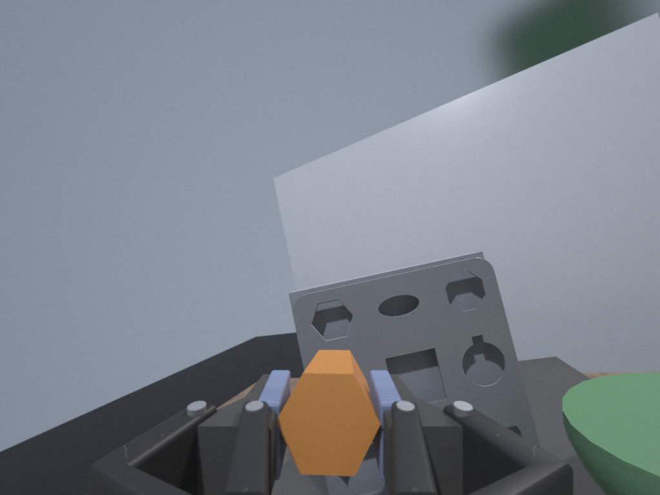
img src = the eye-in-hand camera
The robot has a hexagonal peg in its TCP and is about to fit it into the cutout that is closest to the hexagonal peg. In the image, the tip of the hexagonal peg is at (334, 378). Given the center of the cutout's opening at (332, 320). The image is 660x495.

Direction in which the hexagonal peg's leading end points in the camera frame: [0.05, 0.23, 0.97]
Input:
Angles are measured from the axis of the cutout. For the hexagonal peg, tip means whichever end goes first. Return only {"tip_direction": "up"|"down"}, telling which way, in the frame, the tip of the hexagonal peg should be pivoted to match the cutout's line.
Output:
{"tip_direction": "up"}
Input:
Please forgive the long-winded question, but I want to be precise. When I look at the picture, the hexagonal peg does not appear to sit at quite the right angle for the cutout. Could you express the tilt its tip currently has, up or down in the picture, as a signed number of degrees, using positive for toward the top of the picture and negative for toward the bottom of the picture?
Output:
-9°
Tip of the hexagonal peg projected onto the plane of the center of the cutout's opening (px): (334, 332)
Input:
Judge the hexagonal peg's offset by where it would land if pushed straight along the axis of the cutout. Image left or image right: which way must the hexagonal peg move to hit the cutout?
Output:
Image left
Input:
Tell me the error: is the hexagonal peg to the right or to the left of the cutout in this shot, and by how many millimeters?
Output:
To the right, 1.6 millimeters
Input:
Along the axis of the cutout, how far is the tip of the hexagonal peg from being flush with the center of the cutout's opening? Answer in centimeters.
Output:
Hard to tell when looking along the axis: probably 7.20 to 9.60 cm. A look from the side would help.
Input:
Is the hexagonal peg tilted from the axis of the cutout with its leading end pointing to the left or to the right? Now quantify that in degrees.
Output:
Right, 2°
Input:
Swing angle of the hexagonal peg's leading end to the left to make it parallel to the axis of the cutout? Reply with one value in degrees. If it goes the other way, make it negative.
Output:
2
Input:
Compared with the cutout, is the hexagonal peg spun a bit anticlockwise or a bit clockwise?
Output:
clockwise
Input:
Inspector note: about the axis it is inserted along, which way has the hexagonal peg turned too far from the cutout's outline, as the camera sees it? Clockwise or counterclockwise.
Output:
clockwise
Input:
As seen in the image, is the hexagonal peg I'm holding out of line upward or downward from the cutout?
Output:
downward
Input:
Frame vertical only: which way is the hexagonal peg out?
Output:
Toward the bottom
